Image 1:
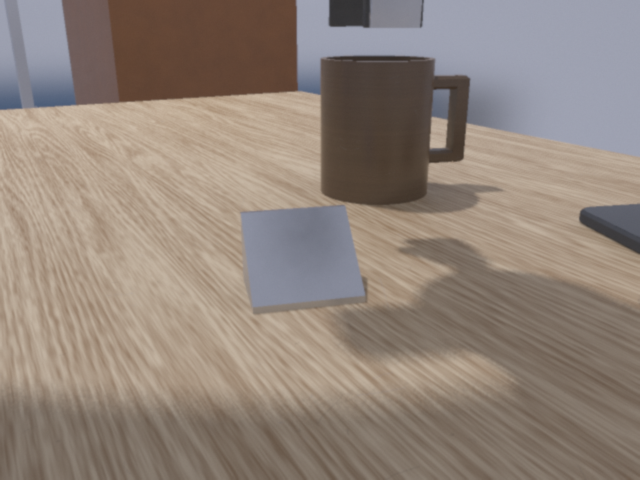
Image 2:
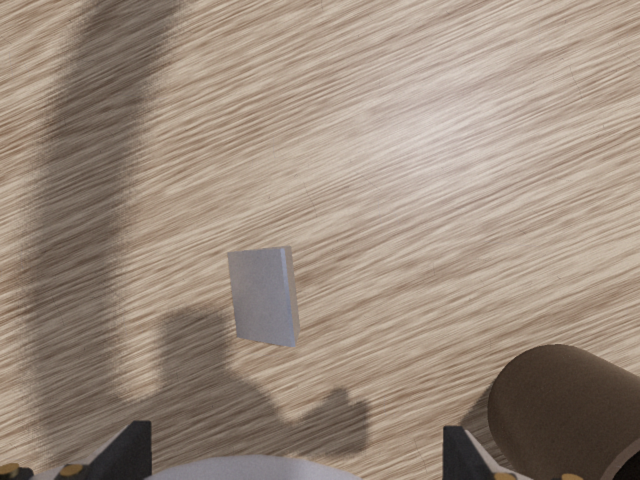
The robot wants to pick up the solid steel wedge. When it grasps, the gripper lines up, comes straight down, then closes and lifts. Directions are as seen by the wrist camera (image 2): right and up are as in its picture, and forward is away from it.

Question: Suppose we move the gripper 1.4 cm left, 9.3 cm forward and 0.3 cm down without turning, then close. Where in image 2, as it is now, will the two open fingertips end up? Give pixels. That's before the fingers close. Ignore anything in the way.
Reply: [198, 367] and [362, 369]

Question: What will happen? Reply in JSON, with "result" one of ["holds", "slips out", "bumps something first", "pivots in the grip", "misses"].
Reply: {"result": "misses"}

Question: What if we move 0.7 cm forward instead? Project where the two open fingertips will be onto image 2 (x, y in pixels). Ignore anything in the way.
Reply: [161, 442] and [435, 447]

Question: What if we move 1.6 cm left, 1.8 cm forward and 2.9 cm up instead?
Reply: [125, 343] and [377, 346]

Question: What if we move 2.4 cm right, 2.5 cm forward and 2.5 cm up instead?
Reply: [246, 348] and [488, 351]

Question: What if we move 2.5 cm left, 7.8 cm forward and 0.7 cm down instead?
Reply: [166, 386] and [343, 389]

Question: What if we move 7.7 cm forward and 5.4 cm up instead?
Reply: [216, 260] and [394, 261]

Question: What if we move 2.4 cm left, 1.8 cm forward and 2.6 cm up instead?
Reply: [104, 351] and [355, 354]
